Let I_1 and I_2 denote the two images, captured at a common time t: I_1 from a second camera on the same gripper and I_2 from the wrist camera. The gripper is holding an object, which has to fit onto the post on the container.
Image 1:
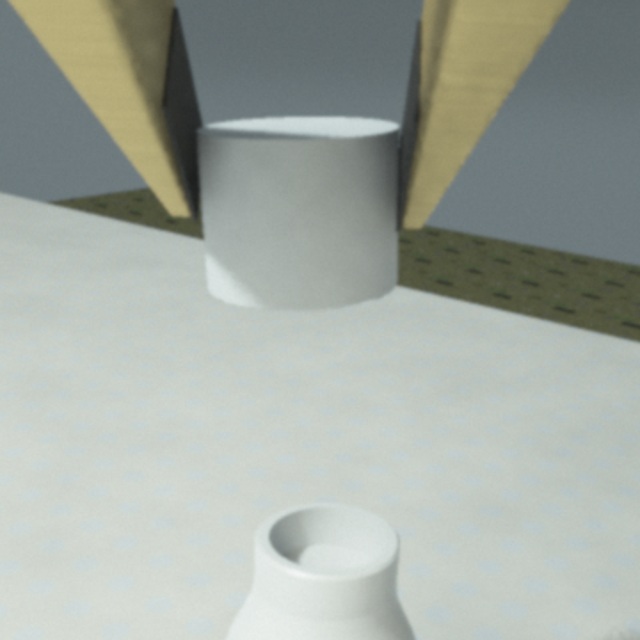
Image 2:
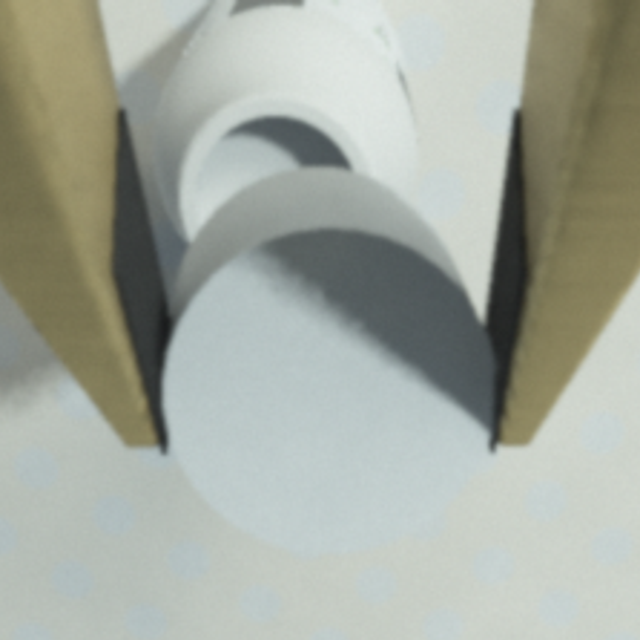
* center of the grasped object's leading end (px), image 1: (302, 284)
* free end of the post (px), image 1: (328, 536)
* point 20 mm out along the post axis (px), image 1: (332, 450)
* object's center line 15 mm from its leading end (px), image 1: (300, 202)
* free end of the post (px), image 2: (278, 204)
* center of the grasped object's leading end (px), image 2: (319, 320)
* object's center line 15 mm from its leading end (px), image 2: (325, 361)
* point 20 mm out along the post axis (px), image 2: (272, 239)
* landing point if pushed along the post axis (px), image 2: (325, 211)
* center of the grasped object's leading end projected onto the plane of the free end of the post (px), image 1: (294, 532)
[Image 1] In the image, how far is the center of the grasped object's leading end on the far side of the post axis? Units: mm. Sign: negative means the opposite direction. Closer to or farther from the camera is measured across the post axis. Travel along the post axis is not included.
1.1
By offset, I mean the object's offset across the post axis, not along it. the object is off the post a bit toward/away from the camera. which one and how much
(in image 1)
away, 1.1 mm
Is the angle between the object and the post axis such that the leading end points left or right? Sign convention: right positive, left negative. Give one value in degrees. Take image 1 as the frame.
3.7
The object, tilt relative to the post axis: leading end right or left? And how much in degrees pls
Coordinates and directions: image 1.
3.7° right
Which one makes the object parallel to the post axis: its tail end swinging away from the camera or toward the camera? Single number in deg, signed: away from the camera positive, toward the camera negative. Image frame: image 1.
0.1
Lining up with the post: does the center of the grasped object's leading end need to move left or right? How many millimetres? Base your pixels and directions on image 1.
7.1 mm right
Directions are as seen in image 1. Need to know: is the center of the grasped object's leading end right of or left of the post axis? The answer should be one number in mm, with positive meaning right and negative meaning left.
-7.1
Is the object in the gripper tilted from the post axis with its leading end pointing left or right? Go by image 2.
left
